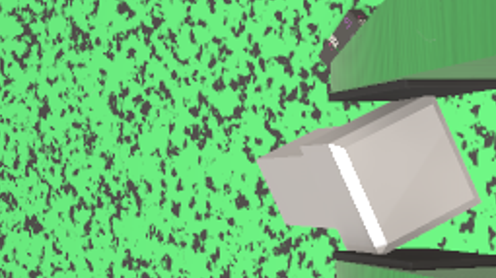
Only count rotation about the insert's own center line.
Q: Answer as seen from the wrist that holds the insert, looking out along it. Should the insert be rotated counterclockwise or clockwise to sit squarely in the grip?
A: Clockwise
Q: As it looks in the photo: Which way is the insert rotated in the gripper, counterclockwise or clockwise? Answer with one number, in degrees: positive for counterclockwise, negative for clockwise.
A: 24
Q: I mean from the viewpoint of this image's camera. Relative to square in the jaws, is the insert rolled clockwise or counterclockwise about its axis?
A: Counterclockwise
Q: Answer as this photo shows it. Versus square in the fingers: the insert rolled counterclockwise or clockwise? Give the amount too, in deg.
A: Counterclockwise, 24°
